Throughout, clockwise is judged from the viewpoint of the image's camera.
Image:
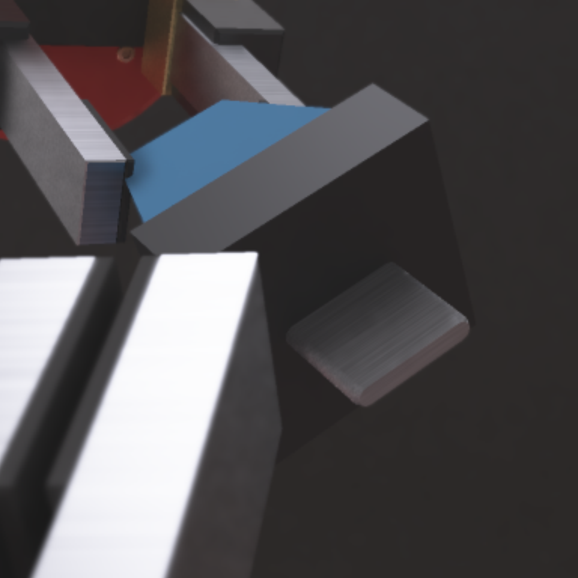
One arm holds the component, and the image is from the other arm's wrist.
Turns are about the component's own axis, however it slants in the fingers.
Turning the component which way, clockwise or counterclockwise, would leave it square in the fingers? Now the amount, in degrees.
clockwise, 28°
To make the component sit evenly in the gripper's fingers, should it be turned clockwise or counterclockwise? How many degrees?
clockwise, 28°
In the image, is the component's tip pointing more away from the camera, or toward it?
toward
